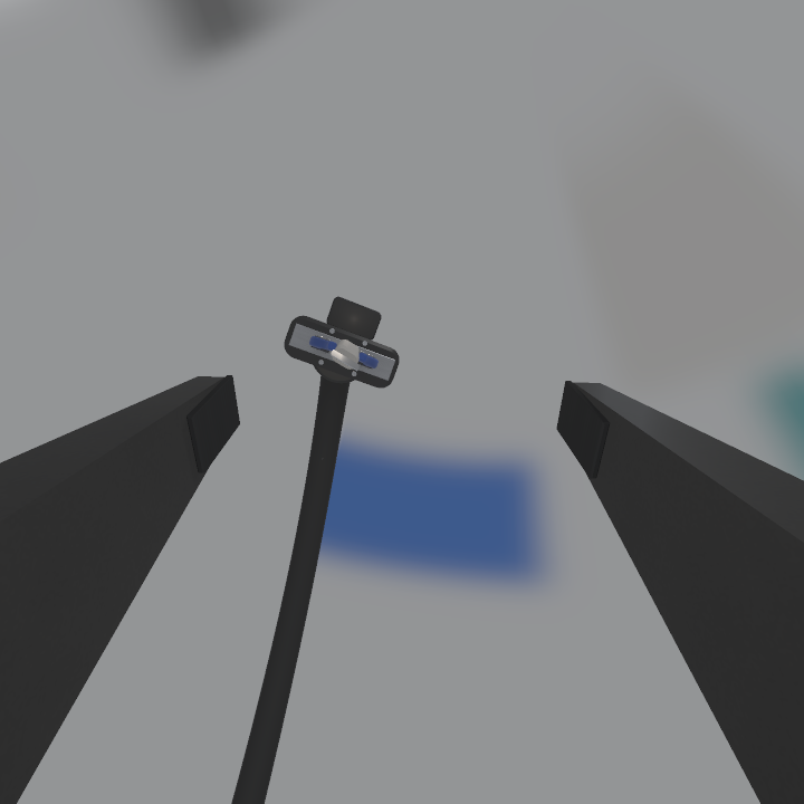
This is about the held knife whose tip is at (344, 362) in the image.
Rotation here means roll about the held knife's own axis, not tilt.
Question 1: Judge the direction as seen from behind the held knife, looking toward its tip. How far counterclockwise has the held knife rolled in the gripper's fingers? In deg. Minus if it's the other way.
10.8

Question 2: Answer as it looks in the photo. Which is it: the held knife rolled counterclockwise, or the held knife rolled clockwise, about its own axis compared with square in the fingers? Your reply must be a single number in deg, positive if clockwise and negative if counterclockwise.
10.8

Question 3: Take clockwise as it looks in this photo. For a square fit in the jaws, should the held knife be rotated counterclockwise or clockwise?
counterclockwise
